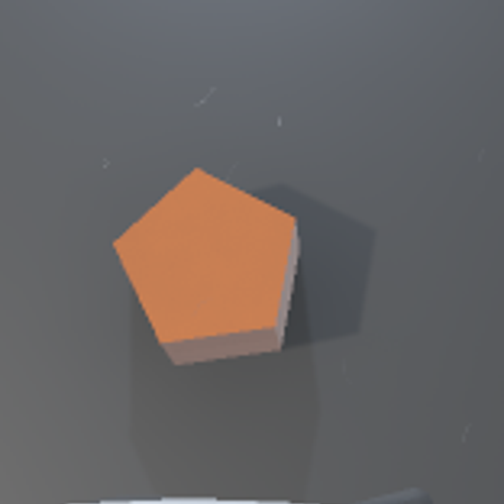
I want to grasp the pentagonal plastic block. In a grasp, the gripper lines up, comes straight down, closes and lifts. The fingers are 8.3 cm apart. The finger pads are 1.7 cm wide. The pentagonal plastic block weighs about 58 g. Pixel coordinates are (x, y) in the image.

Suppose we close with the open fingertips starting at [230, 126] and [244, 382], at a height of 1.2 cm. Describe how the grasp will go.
It's held firmly, and lifts cleanly.
